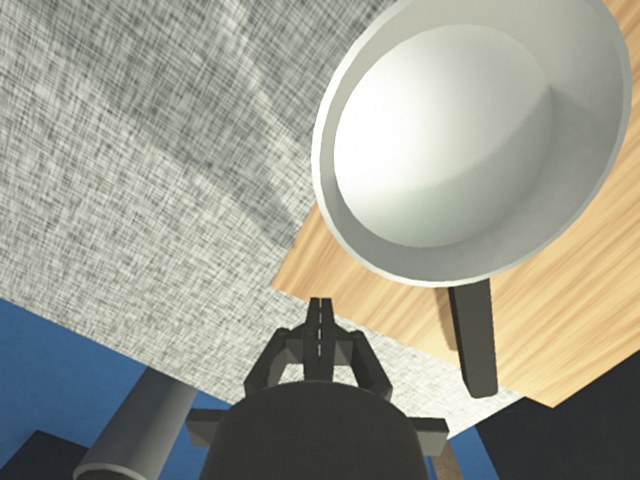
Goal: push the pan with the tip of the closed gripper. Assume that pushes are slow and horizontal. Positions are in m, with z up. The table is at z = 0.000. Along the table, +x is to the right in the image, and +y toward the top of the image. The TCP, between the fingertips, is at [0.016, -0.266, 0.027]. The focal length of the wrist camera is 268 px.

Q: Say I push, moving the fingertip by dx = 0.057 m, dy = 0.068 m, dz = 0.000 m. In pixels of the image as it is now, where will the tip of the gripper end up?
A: [420, 217]

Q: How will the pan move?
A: It slides along with almost no turn.
